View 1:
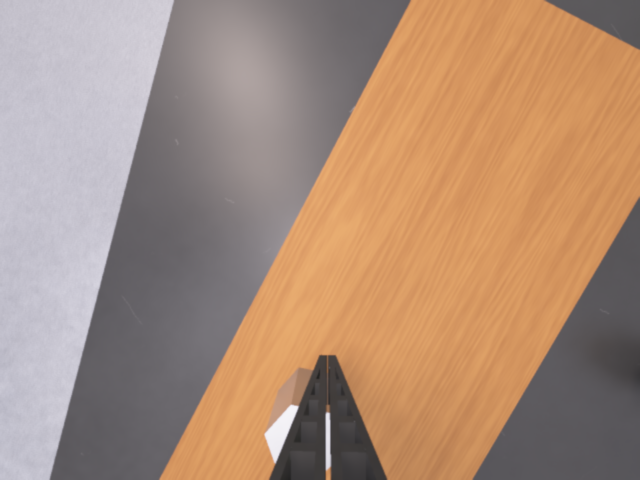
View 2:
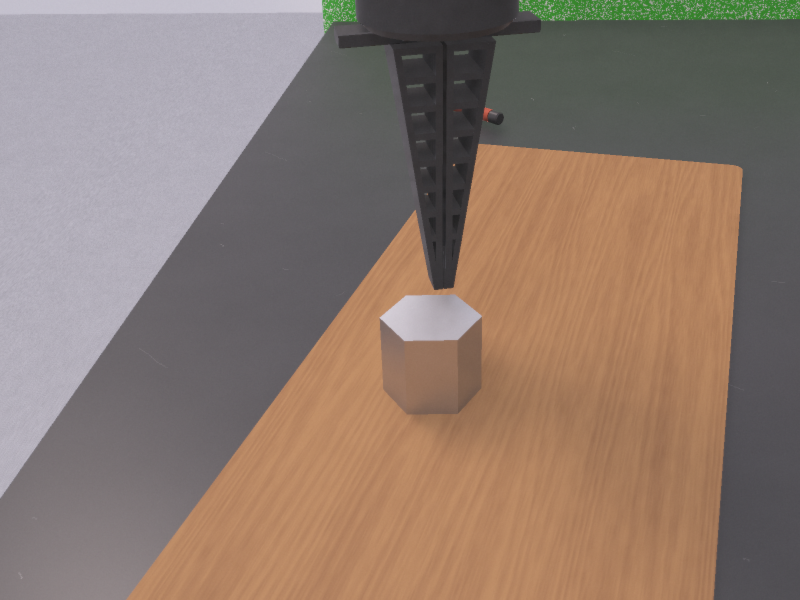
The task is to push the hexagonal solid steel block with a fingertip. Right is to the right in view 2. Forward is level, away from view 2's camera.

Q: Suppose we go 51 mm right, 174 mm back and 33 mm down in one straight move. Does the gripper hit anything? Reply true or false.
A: true
